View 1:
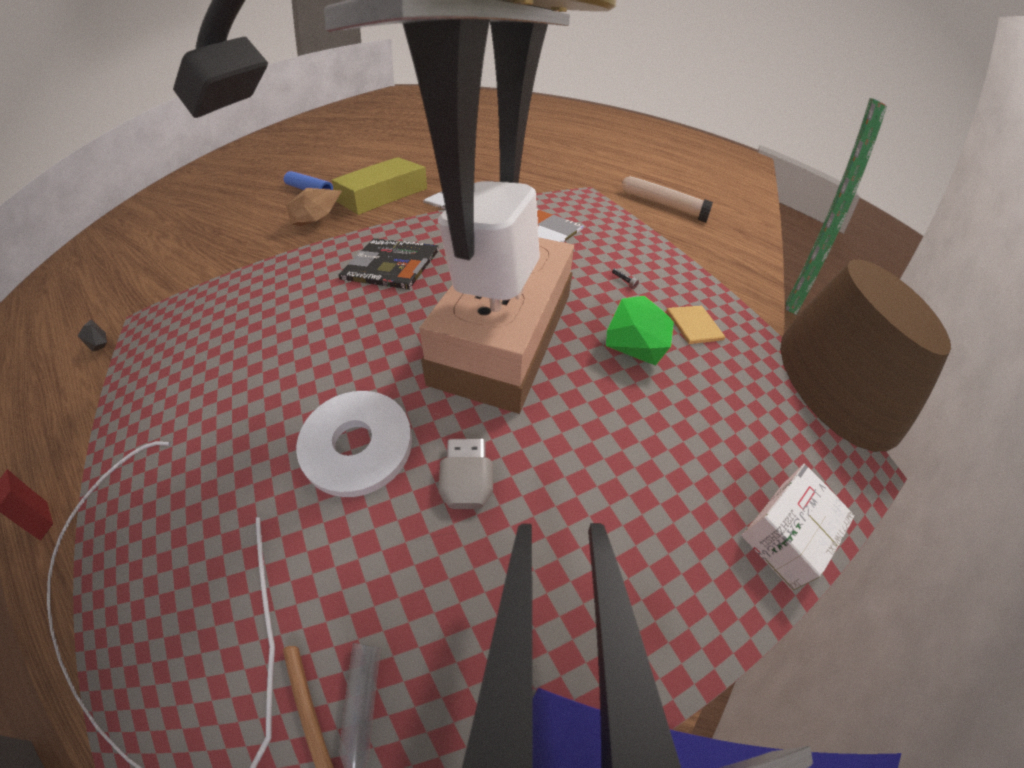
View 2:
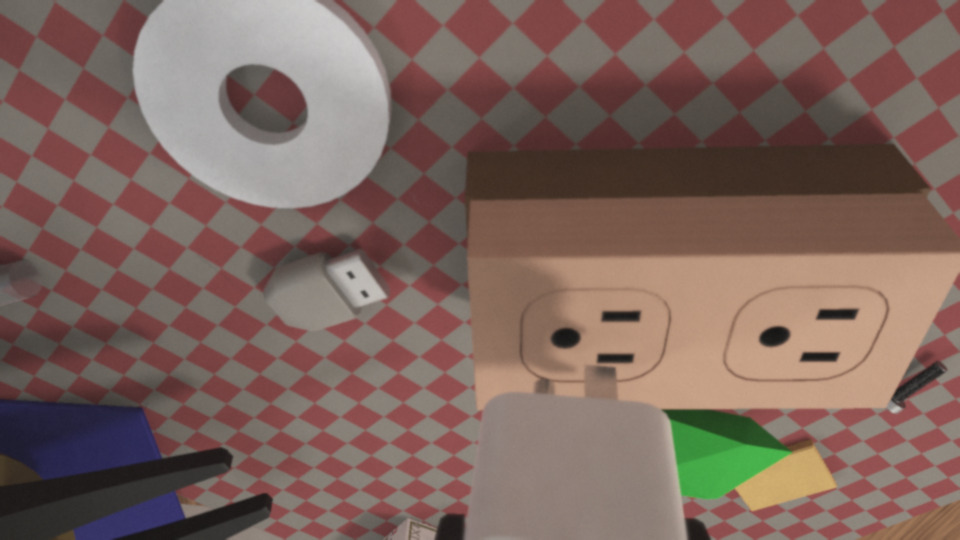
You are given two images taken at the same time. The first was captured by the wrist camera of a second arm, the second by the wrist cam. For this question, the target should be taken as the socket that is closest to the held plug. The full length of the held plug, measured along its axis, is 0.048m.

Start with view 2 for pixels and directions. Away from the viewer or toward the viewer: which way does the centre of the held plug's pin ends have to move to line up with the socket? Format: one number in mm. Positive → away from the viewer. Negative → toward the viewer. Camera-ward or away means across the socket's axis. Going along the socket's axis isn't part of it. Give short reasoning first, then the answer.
View 2: tip at [572, 387], socket at [593, 338]
View 1: tip at [501, 300], socket at [489, 303]
Let g be the gap along the axis, d the offset away from view 2's camera, and s the offset to the right in view 2
s ≈ -5.6 mm
In view 2 it looks 9.7 mm out along the axis: 0.73 g + 0.69 d + 0.02 s = 9.7
In view 1 it looks 5.2 mm across the axis (right is positive): 0.97 d + 0.24 s = 5.2
Solving: g = 7.1 mm, d = 6.7 mm
So: -6.7
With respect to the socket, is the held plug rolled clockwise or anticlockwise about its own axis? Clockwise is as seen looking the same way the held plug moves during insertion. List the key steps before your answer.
Across its tip, its midline runs from [533, 384] to [611, 390]
Matched to the socket, that would run from [533, 385] to [611, 389]
So it's rolled about 2° clockwise
So: Clockwise
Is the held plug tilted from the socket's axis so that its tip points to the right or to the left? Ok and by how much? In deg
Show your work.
Tip at [572, 387]
30 mm back along its center line: [571, 508]
If it were straight, that would be at [585, 518]
The difference has a component of 12.1 px to the left
At about 5.68 px/mm, that's 12.1 / 5.68 = 2.1 mm
Its back end leans asin(2.1 / 30) = 4° that way, so its tip points to the right
So: Right, 4°
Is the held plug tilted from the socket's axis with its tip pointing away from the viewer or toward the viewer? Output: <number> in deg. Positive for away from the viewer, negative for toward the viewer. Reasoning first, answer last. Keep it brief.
If it were straight, the held plug would be seen about 50° from end-on
It's seen about 44° from end-on
Its back end leans 50 - 44 = 6° toward the viewer, so its tip points away from the viewer
So: 6
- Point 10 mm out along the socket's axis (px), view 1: [489, 285]
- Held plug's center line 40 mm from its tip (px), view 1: [490, 219]
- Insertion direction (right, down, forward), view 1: [-0.03, 0.65, 0.76]
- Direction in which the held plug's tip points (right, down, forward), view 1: [0.09, 0.61, 0.79]
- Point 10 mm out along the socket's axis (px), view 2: [598, 374]
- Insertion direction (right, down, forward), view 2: [0.02, -0.65, 0.76]
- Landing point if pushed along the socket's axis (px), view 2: [569, 362]
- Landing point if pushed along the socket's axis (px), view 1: [501, 313]
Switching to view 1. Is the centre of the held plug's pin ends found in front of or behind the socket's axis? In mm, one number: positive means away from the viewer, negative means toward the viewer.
-7.0
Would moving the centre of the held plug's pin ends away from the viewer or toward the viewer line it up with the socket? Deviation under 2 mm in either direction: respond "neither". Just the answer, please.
Away
